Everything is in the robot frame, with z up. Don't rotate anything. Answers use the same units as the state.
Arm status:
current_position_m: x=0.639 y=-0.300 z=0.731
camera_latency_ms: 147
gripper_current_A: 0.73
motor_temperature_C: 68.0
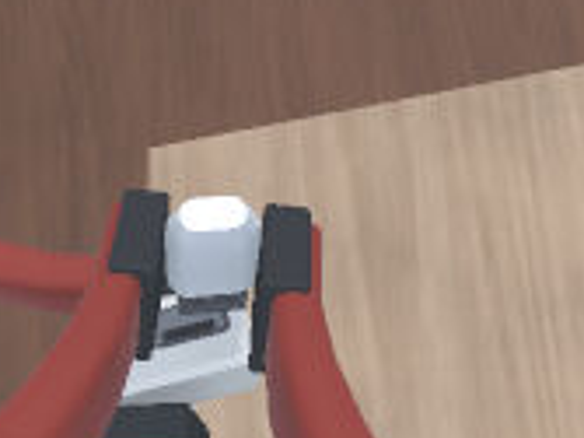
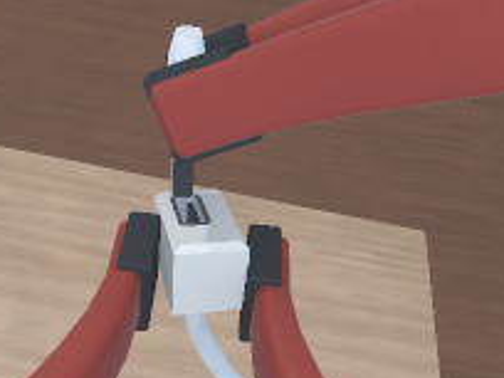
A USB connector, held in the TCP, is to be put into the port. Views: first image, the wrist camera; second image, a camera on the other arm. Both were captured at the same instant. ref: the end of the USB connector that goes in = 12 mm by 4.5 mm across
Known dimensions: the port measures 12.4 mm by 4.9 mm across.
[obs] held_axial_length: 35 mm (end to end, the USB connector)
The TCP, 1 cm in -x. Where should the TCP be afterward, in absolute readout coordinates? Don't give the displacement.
x=0.629 y=-0.300 z=0.731
